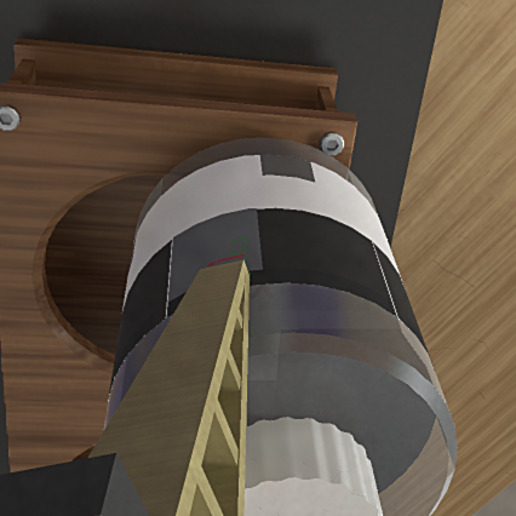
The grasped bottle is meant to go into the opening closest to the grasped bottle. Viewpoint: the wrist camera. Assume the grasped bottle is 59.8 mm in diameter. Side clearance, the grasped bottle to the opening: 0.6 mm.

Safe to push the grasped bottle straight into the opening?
No. Move the grasped bottle 23.5 mm left and 14.2 mm farther from the camera. Then guide it straight in.
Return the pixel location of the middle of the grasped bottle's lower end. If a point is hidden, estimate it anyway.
[259, 245]
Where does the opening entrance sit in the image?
[164, 285]
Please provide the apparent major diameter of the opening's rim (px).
243
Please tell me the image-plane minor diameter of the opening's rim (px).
198
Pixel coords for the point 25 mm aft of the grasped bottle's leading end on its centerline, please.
[265, 306]
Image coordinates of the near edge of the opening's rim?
[161, 178]
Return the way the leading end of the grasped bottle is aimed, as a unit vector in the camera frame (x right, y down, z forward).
[-0.10, -0.51, 0.85]
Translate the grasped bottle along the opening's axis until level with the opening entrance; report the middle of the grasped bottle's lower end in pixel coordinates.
[258, 238]
